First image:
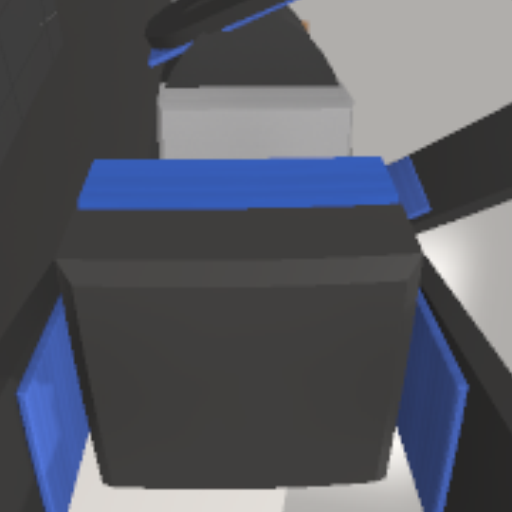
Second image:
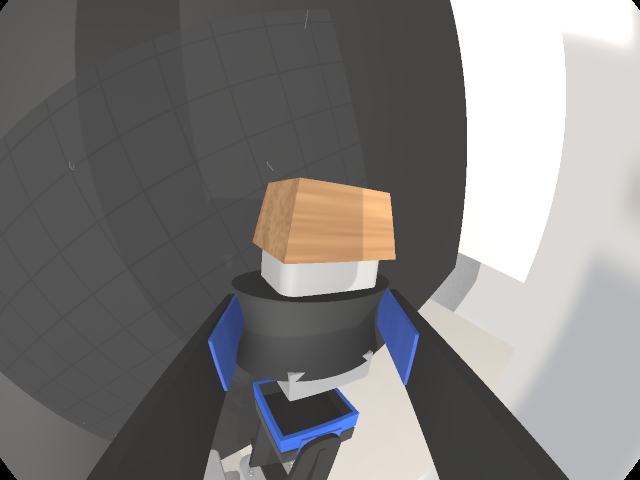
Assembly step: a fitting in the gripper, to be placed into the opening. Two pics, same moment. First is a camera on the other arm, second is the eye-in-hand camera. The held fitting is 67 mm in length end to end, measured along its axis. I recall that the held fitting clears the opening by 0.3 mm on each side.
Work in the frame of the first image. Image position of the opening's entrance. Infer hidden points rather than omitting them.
[239, 276]
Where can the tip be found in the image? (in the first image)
[255, 195]
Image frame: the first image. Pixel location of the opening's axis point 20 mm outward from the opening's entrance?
[238, 204]
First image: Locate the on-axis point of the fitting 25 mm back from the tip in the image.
[245, 138]
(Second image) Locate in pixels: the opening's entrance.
[303, 399]
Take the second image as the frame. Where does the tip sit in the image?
[309, 366]
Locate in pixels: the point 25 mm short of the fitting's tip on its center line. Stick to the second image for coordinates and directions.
[315, 310]
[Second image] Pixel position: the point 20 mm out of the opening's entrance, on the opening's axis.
[305, 368]
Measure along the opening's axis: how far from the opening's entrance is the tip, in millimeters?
23.5 mm
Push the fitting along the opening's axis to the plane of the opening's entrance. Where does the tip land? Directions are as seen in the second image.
[306, 403]
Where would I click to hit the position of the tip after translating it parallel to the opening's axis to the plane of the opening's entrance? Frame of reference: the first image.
[261, 278]
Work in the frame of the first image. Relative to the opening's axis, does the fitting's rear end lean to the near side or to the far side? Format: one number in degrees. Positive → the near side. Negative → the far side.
-2
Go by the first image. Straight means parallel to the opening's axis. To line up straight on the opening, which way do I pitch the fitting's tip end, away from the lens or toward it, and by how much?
Away from the lens, 2°
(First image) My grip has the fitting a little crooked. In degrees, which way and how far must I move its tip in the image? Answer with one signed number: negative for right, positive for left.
3°
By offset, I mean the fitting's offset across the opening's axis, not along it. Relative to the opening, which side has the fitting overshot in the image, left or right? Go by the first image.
Right
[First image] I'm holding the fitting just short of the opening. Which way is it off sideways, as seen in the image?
Right.
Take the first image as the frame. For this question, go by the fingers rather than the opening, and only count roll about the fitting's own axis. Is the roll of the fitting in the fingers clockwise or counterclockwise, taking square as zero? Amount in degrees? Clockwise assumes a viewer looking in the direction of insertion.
counterclockwise, 27 degrees
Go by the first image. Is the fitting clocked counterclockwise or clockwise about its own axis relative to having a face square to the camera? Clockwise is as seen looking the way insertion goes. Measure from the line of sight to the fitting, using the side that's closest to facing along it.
counterclockwise
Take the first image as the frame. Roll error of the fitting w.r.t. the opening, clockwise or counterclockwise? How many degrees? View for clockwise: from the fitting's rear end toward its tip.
counterclockwise, 1 degree
